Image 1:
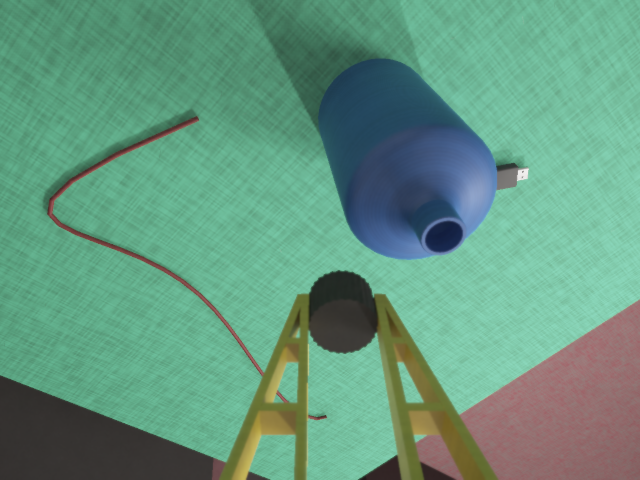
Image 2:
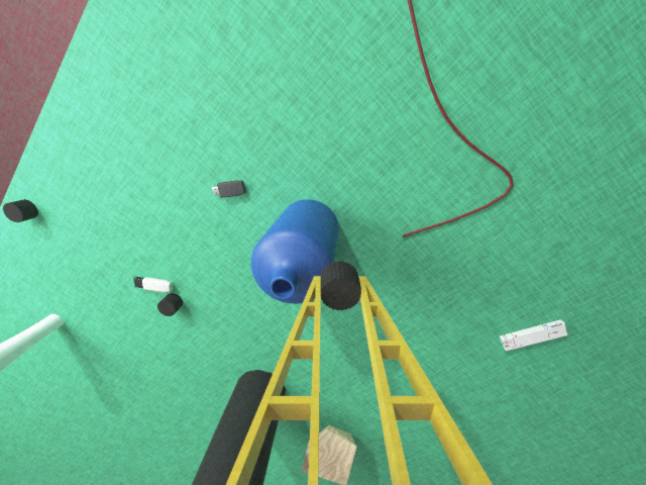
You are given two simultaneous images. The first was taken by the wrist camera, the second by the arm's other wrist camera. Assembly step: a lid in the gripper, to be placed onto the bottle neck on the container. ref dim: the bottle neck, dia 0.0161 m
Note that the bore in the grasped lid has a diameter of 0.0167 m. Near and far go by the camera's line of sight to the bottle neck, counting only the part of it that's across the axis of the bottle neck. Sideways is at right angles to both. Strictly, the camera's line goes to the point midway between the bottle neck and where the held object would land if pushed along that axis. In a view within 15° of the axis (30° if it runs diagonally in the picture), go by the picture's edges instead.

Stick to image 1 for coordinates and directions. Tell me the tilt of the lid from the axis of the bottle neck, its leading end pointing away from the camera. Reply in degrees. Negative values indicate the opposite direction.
8
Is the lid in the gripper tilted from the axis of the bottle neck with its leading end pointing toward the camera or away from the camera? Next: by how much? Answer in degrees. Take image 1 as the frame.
away, 8 deg
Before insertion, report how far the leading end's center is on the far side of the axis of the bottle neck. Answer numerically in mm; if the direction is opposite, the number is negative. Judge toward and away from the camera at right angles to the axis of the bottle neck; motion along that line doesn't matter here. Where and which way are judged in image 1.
1.0
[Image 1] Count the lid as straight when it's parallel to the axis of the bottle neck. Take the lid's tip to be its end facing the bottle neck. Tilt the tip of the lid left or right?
Left
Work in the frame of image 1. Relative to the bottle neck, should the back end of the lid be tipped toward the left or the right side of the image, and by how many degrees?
Toward the right side, 3 degrees
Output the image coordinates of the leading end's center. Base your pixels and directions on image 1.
[340, 296]
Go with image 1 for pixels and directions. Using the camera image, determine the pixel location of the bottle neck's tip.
[444, 237]
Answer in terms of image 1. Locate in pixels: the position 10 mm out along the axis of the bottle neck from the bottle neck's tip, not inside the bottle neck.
[454, 254]
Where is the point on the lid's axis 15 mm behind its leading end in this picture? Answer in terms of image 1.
[343, 325]
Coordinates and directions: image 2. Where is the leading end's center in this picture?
[339, 276]
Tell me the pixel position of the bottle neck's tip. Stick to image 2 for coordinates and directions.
[282, 288]
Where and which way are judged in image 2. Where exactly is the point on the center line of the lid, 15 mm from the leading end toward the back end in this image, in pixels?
[340, 293]
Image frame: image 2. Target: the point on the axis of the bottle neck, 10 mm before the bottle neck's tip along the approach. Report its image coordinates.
[278, 297]
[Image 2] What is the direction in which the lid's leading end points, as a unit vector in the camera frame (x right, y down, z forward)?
[0.00, -0.48, 0.88]
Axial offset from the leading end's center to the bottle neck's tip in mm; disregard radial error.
9.0 mm
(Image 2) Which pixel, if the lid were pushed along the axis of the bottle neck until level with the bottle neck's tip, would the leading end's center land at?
[340, 269]
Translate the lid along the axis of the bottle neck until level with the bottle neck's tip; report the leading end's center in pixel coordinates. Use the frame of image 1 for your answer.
[336, 279]
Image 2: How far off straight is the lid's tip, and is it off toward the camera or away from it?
4°, toward the camera
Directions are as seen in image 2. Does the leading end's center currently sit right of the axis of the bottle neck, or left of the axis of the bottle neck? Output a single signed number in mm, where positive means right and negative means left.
30.9
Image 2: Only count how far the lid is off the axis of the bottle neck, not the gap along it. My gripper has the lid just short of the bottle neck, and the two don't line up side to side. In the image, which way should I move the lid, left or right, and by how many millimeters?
Left, 30.9 mm
